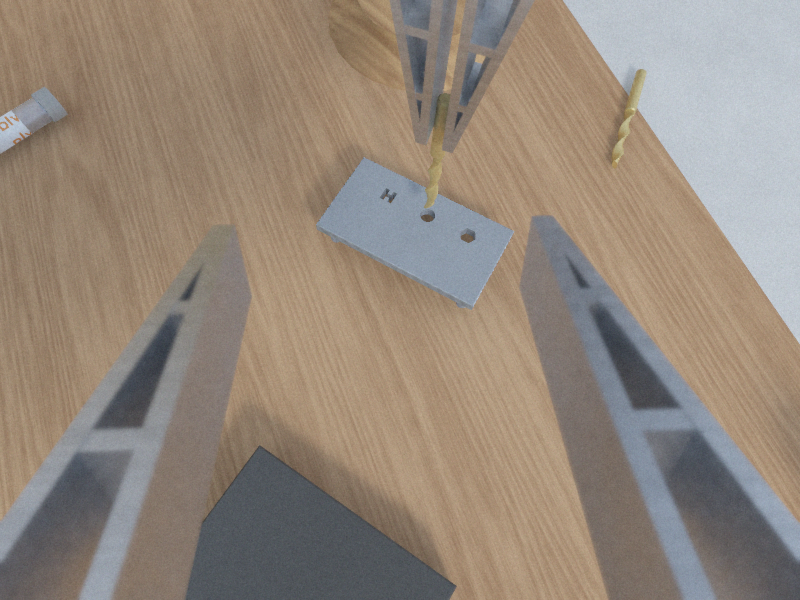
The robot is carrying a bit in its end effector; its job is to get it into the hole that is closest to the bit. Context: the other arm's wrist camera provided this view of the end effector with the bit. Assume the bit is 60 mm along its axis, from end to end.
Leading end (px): (429, 204)
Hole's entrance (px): (427, 215)
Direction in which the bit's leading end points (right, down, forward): [-0.04, 0.38, 0.93]
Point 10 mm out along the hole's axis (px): (429, 202)
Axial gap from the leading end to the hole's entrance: 9 mm
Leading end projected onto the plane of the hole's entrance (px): (427, 216)
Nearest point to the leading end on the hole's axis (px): (429, 203)
